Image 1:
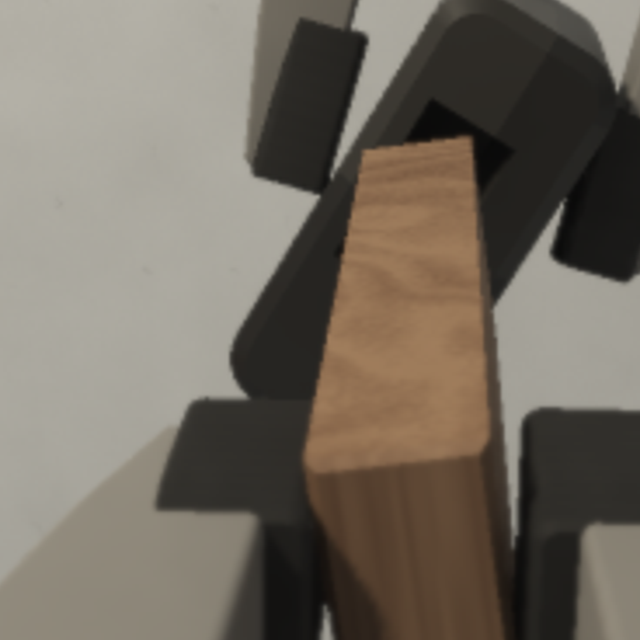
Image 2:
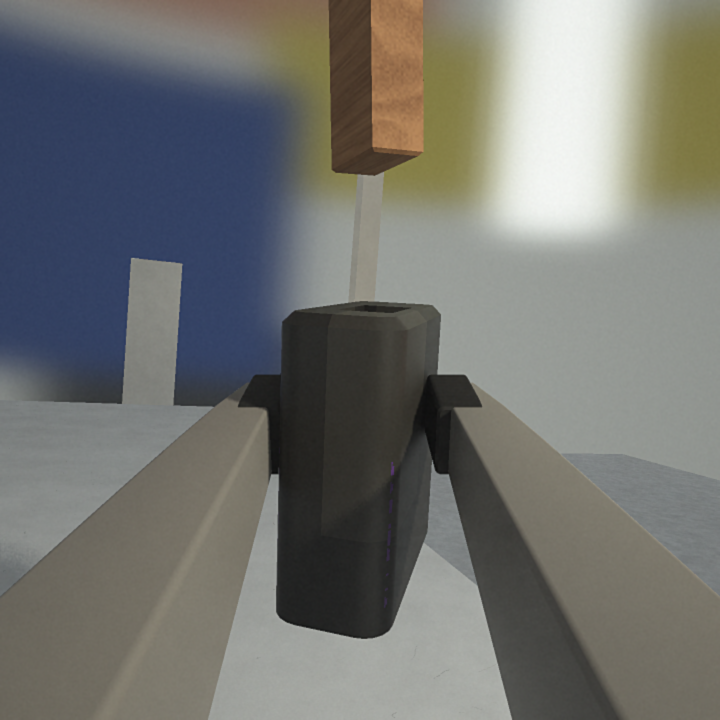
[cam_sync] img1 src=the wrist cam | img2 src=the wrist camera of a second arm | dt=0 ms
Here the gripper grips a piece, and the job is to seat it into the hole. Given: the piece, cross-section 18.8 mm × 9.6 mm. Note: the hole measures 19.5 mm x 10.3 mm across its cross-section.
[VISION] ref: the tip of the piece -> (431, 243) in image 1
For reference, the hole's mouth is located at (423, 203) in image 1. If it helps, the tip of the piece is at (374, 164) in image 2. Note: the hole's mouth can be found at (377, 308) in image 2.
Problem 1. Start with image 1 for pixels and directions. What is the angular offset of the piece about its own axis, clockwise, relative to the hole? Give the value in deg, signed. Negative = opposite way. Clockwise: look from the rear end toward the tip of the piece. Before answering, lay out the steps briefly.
Across its tip, its midline runs from (385, 249) to (477, 237)
Matched to the hole, that would run from (391, 219) to (470, 267)
So it's rolled about 39° anticlockwise
Answer: -39

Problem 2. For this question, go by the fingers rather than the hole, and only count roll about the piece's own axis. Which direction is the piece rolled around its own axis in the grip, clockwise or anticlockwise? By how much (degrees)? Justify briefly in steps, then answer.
Across its tip, its midline runs from (385, 249) to (477, 237)
Square in the fingers, that would run from (384, 242) to (477, 245)
So it's rolled about 9° anticlockwise
Answer: anticlockwise, 9°

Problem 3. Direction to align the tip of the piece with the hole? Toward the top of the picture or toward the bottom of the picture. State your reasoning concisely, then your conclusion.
Tip at (431, 243), hole at (423, 203)
Gap along the axis ≈ 26.3 mm
Pushed straight in, it lands at (443, 194)
Its miss has a component of 8.6 px toward the top of the picture
Scale that way ≈ 9.56 px/mm
Offset = 8.6 / 9.56 = 0.9 mm
Answer: down

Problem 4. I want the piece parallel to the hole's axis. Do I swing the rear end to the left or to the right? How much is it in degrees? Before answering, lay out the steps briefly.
Tip at (431, 243)
50 mm back along its center line: (425, 425)
If it were straight, that would be at (394, 387)
The difference has a component of 30.9 px to the right
At about 14.96 px/mm, that's 30.9 / 14.96 = 2.1 mm
Its rear end leans asin(2.1 / 50) = 2° that way, so its tip points to the left
Answer: left, 2°

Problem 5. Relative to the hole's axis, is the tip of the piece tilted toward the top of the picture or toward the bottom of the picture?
up
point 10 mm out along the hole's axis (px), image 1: (418, 220)
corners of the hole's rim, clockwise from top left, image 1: (431, 97), (516, 150), (416, 306), (333, 255)
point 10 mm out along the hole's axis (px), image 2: (379, 256)
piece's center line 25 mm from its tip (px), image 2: (373, 20)
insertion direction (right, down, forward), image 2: [-0.04, 0.99, 0.15]
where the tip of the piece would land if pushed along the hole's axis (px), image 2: (368, 308)
